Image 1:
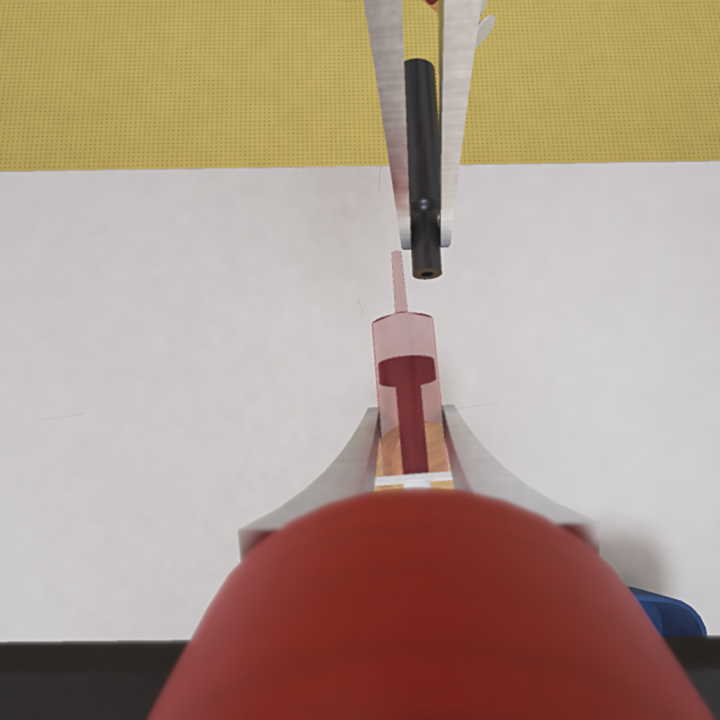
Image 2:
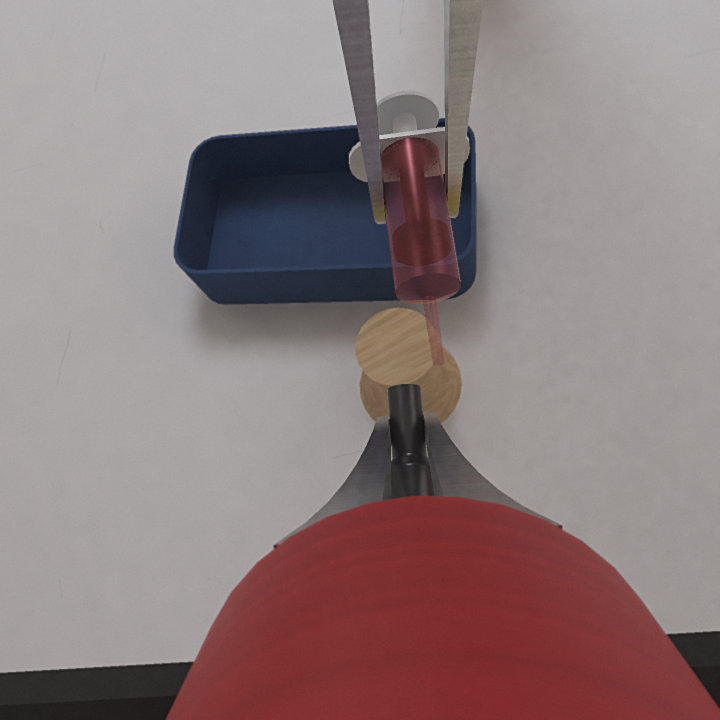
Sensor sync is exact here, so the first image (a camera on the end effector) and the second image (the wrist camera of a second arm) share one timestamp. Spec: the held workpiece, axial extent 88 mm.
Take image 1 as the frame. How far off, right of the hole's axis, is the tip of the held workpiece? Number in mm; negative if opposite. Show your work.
Leading end at [396, 252], hole at [427, 274]
Gap along the axis ≈ 0.2 mm
Pushed straight in, it lands at [396, 252]
Its miss has a component of 29.7 px left
Scale that way ≈ 2.96 px/mm
Offset = 29.7 / 2.96 = 10.0 mm
=> -10.0
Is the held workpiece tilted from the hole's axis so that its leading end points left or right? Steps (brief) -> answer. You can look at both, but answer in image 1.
Leading end at [396, 252]
50 mm back along its center line: [409, 405]
If it were straight, that would be at [404, 405]
The difference has a component of 5.8 px right
At about 3.29 px/mm, that's 5.8 / 3.29 = 1.8 mm
Its back end leans asin(1.8 / 50) = 2° that way, so its leading end points left
=> left
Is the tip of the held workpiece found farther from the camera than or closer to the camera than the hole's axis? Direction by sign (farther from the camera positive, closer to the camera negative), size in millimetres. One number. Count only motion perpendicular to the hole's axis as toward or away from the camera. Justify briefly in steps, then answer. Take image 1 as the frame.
Image 1: leading end at [396, 252], hole at [427, 274]
Image 2: leading end at [438, 363], hole at [403, 389]
Let g be the gap along the axis, d the offset away from image 1's camera, and s the offset to the right in image 1
s ≈ -10.0 mm
In image 1 it looks -7.6 mm out along the axis: 0.93 g + 0.37 d + 0.01 s = -7.6
In image 2 it looks 6.4 mm out along the axis: 0.95 g - 0.3 d + 0.01 s = 6.4
Solving: g = 0.2 mm, d = -20.9 mm
=> -20.9
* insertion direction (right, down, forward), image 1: [-0.04, -0.97, 0.23]
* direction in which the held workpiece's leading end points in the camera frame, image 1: [-0.07, -0.97, 0.23]
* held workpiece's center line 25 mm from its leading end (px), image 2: [427, 285]
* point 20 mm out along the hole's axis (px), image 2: [399, 331]
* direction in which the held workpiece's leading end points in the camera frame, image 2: [0.09, 0.94, -0.34]
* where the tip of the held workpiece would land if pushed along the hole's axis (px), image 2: [438, 364]
